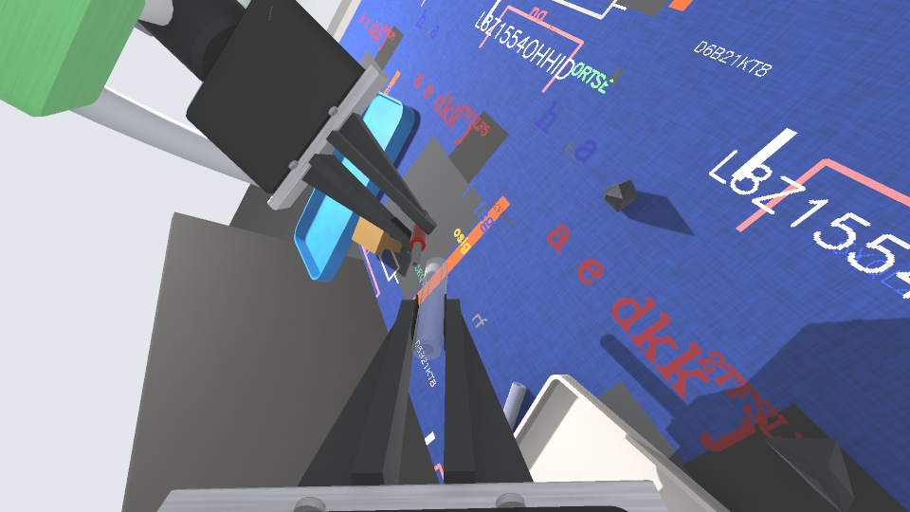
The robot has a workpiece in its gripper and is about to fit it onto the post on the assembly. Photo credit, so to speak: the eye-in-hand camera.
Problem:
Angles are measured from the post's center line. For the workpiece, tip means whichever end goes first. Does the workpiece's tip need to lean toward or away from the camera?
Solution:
It needs to lean away from the camera.

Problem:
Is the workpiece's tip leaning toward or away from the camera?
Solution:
It's leaning toward the camera.

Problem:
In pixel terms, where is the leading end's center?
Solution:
(437, 265)

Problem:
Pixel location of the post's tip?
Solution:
(414, 263)

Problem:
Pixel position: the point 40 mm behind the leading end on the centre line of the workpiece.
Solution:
(428, 331)

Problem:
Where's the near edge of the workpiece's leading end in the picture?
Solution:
(438, 256)

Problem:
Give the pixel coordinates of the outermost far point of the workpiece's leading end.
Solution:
(436, 274)

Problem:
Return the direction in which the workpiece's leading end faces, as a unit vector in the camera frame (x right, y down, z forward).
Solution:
[0.02, -0.52, 0.85]

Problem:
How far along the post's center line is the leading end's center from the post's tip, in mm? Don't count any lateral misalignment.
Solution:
1.5 mm

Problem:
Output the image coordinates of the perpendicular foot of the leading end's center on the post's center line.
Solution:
(414, 265)

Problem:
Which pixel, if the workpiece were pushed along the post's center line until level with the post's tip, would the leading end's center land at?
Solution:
(437, 264)

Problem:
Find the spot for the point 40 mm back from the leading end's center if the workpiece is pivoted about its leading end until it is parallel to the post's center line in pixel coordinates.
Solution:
(436, 319)

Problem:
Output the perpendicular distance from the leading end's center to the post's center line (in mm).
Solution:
9.6 mm
